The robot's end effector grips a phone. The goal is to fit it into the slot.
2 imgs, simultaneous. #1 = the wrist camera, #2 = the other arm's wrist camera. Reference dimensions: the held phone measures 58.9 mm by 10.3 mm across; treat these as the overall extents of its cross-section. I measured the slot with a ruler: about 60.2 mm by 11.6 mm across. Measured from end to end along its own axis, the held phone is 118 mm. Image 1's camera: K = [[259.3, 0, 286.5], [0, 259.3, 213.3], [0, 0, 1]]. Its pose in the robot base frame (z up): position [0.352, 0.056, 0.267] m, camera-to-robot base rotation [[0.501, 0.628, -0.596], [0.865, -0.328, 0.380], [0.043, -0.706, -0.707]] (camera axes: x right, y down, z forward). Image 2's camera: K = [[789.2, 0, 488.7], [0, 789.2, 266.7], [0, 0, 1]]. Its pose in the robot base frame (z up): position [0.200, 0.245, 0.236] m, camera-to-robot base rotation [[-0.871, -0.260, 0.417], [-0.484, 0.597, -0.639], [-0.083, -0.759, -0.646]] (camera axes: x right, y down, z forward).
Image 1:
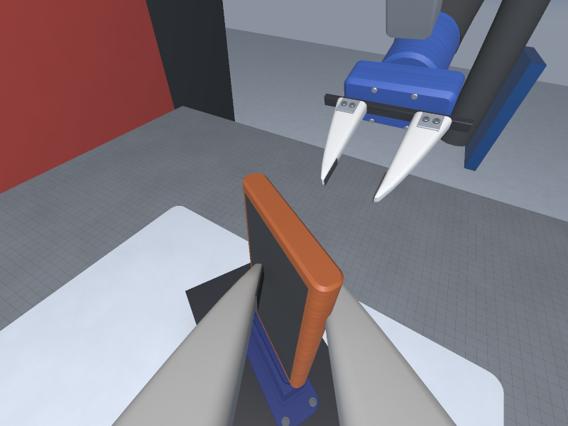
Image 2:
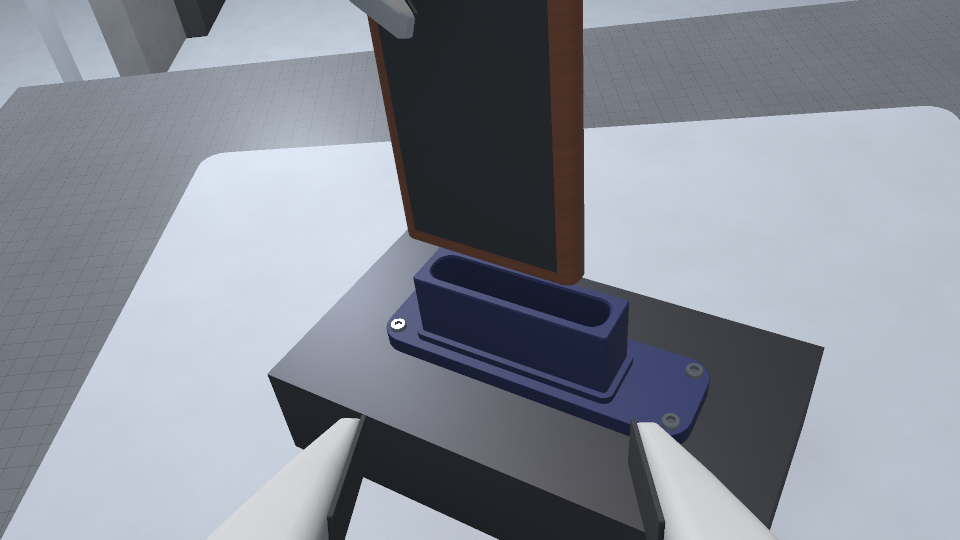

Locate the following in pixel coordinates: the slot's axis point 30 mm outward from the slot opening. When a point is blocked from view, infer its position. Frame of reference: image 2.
(510, 210)

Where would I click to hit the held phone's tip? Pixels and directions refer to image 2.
(493, 253)

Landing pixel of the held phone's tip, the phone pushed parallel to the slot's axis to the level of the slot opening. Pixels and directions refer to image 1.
(277, 347)

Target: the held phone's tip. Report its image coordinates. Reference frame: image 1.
(278, 340)

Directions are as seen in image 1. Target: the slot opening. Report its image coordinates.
(272, 338)

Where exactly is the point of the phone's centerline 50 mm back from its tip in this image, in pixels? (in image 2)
(477, 105)

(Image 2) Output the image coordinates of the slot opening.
(517, 288)

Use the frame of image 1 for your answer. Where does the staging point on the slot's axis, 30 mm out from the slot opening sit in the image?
(272, 321)

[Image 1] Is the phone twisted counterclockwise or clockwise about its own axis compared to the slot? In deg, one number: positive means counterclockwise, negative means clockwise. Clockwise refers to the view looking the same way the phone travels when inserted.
-1

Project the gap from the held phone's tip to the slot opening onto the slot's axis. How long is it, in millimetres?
12.5 mm

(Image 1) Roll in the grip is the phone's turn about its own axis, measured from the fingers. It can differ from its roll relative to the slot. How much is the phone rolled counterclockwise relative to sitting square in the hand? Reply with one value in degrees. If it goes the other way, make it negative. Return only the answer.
30

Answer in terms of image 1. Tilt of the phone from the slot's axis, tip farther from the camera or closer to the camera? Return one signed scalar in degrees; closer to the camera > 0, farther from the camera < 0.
0

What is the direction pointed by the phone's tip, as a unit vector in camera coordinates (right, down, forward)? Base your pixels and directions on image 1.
[-0.04, 0.71, 0.71]

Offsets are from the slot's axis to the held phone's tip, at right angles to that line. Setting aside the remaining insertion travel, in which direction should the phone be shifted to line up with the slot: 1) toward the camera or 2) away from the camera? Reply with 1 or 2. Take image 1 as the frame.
2

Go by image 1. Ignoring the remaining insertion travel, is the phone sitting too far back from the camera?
No.

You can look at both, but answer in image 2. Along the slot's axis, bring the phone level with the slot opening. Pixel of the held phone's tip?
(496, 284)

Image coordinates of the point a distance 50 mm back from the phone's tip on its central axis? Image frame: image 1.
(280, 306)
